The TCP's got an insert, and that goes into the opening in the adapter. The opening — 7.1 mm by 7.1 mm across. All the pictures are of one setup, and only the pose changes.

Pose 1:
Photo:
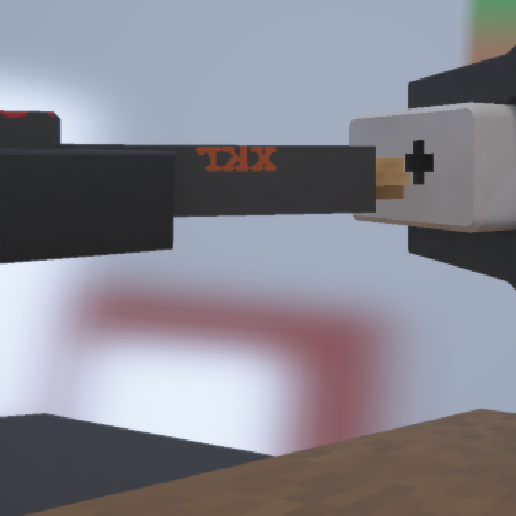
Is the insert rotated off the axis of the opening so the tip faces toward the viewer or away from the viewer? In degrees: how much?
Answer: toward, 16°
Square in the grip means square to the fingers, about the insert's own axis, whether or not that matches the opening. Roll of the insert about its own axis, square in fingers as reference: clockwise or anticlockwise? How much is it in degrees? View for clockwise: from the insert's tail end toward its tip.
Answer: anticlockwise, 3°
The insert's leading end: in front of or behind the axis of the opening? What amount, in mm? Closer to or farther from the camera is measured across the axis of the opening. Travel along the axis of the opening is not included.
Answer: in front, 2.5 mm
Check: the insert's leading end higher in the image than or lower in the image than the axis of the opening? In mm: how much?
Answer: lower, 2.5 mm
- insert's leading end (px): (401, 178)

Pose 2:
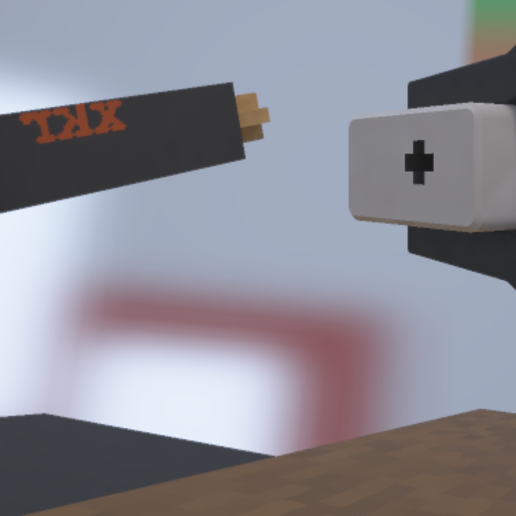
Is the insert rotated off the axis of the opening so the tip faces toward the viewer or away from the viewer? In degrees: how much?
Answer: away, 8°
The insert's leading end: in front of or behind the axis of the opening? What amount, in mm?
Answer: in front, 2.7 mm
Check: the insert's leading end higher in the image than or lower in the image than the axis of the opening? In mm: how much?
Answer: higher, 6.2 mm
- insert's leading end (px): (256, 116)

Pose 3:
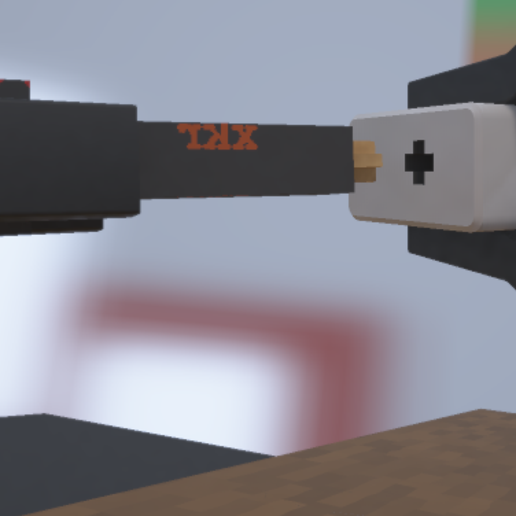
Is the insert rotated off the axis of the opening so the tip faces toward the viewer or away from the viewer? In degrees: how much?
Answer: toward, 6°
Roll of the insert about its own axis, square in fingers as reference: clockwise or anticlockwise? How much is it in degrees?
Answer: clockwise, 5°
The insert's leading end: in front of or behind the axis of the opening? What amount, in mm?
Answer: behind, 0.3 mm
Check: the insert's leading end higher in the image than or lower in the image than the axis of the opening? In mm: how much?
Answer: higher, 0.1 mm
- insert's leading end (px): (372, 161)

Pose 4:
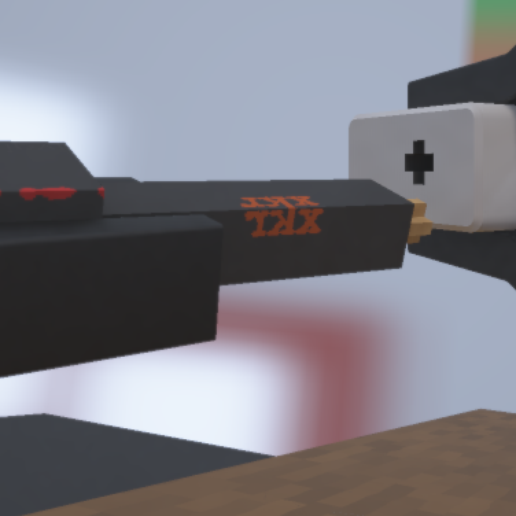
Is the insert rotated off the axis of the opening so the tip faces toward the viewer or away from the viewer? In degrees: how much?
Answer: 0°
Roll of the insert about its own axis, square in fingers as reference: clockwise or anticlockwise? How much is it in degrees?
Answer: clockwise, 9°
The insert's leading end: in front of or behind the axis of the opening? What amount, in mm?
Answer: in front, 6.2 mm
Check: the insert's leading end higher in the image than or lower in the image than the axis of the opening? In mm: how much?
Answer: lower, 8.9 mm
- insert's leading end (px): (419, 220)

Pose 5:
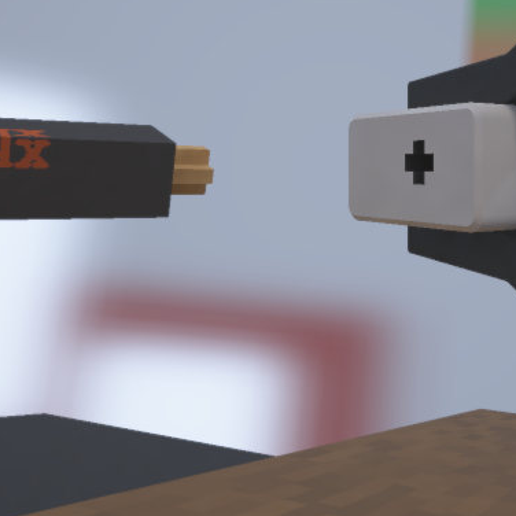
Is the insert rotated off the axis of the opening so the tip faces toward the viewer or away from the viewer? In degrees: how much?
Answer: toward, 2°
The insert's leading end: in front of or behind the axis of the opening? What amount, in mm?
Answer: behind, 1.4 mm
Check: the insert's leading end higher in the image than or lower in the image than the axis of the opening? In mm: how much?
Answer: lower, 1.2 mm
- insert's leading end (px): (205, 170)

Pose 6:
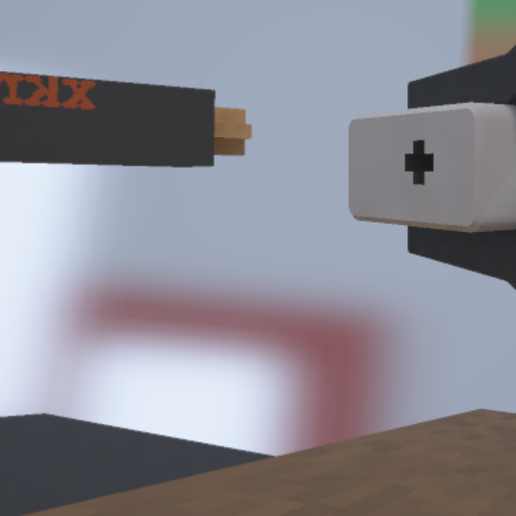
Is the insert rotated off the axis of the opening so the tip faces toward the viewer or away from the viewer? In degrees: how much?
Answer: toward, 2°
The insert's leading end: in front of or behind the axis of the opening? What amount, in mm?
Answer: in front, 0.5 mm
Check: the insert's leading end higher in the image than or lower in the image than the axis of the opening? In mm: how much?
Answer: higher, 3.9 mm
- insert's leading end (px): (242, 132)

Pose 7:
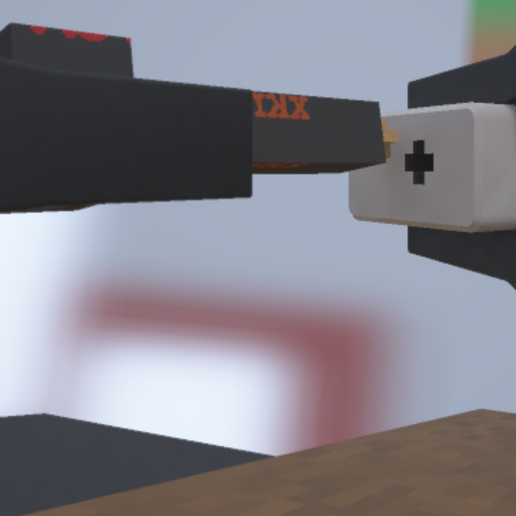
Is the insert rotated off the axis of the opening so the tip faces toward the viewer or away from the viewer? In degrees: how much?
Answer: away, 10°
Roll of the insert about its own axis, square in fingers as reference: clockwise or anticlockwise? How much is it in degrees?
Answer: anticlockwise, 9°
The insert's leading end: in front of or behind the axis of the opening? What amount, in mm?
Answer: behind, 6.0 mm
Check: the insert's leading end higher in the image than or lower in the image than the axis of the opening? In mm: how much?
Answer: higher, 3.6 mm
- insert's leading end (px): (385, 139)

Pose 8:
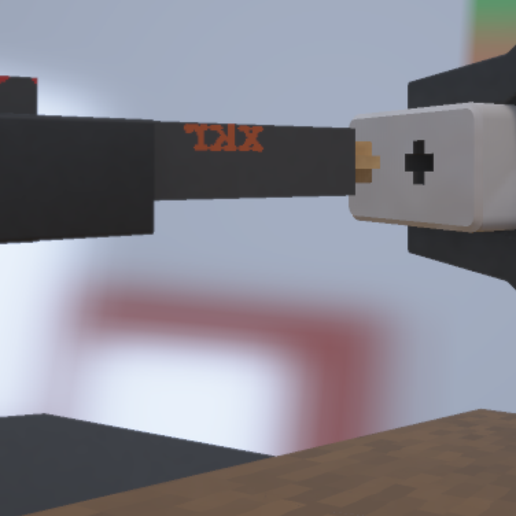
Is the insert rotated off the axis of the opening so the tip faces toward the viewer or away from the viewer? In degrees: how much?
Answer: 0°
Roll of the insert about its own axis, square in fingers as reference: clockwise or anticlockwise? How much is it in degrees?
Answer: 0°
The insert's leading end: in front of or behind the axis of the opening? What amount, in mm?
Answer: 0.0 mm
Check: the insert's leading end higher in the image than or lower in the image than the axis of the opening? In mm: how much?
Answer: 0.0 mm
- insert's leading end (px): (368, 162)
